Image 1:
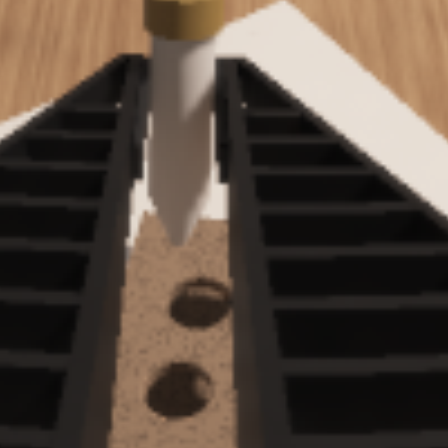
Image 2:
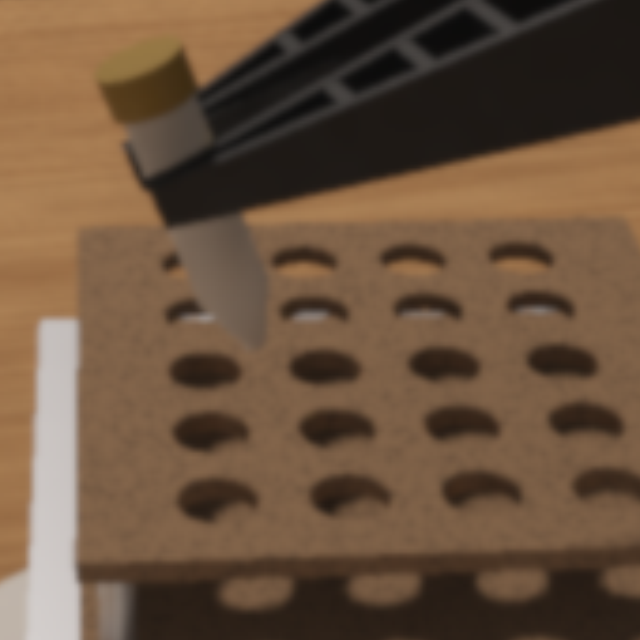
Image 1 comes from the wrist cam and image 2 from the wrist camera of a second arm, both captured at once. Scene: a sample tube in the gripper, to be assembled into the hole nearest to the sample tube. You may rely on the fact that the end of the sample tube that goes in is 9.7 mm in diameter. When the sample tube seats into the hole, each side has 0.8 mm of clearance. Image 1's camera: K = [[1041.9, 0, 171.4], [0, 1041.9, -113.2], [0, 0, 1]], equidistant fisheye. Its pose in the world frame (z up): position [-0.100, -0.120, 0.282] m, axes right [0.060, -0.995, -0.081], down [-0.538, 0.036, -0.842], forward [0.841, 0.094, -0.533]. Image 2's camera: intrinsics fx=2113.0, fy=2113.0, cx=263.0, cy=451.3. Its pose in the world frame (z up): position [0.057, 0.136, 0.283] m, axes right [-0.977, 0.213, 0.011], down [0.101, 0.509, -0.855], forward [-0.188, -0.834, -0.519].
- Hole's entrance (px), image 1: x=198, y=302
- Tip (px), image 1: x=178, y=242
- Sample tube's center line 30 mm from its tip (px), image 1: x=182, y=69
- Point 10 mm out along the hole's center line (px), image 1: x=194, y=269
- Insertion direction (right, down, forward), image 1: [0.08, 0.84, 0.53]
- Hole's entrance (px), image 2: x=218, y=499
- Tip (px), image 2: x=257, y=346
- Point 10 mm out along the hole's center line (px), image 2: x=218, y=437
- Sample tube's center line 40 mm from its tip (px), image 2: x=145, y=78
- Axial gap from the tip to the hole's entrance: 24.3 mm
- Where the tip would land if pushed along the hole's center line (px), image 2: x=255, y=501
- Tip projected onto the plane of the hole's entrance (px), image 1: x=189, y=325

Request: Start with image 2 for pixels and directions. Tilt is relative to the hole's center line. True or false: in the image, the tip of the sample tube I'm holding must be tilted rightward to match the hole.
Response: False

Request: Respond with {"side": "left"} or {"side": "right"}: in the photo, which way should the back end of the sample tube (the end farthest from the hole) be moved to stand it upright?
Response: {"side": "right"}
